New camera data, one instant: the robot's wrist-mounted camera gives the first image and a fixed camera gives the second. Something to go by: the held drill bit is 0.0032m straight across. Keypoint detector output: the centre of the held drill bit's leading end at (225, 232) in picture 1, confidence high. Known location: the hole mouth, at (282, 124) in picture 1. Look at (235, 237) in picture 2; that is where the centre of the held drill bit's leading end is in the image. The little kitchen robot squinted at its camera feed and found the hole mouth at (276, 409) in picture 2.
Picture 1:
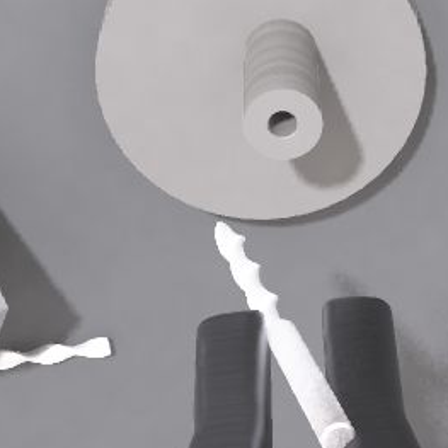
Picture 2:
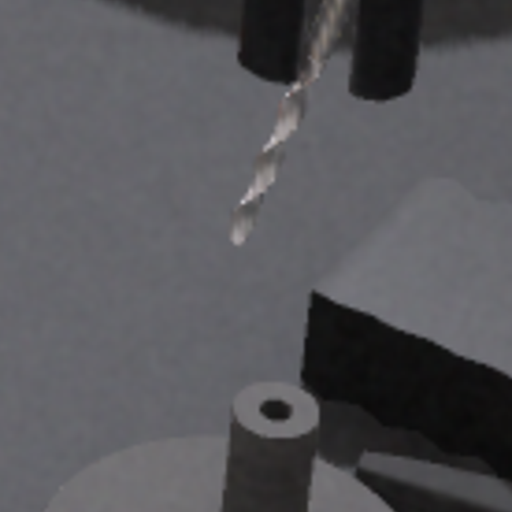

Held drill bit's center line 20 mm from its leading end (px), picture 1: (265, 305)
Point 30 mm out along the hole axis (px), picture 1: (286, 246)
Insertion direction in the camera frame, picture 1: [0.00, -0.49, 0.87]
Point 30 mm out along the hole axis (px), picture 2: (300, 209)
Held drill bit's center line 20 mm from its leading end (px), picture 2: (295, 101)
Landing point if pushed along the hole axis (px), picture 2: (217, 400)
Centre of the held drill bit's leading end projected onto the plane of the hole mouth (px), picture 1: (229, 134)
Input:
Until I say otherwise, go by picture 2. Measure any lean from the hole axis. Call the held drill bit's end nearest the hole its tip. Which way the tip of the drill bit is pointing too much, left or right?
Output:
It points too much to the left.
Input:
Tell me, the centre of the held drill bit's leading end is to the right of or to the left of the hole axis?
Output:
Left
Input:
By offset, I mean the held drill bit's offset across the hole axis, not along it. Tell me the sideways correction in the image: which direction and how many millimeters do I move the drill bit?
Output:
Right, 7 mm
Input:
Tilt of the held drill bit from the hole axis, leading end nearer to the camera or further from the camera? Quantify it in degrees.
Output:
4° nearer
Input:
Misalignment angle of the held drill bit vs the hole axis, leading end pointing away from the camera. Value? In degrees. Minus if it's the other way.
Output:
-4
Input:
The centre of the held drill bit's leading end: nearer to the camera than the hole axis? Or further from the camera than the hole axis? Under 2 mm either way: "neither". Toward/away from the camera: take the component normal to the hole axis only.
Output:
neither
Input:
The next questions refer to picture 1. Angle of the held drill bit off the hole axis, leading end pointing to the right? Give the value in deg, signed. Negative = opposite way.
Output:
-13
